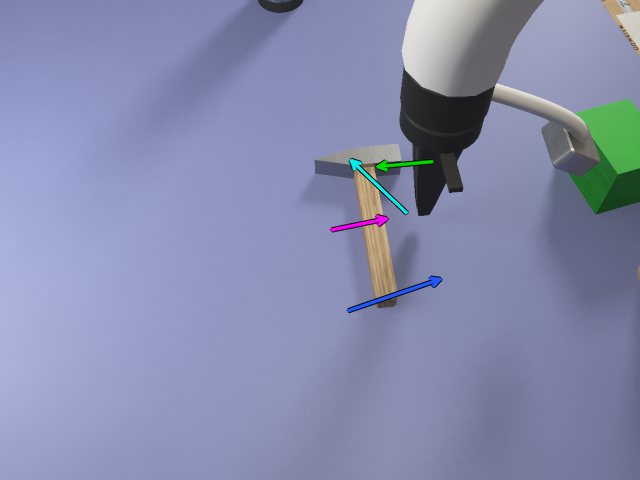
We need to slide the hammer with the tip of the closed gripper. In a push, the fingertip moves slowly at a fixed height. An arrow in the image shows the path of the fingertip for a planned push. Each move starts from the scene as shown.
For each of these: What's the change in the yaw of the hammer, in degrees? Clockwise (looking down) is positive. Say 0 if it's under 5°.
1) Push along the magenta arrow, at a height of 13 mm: -22
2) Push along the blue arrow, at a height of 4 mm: -28
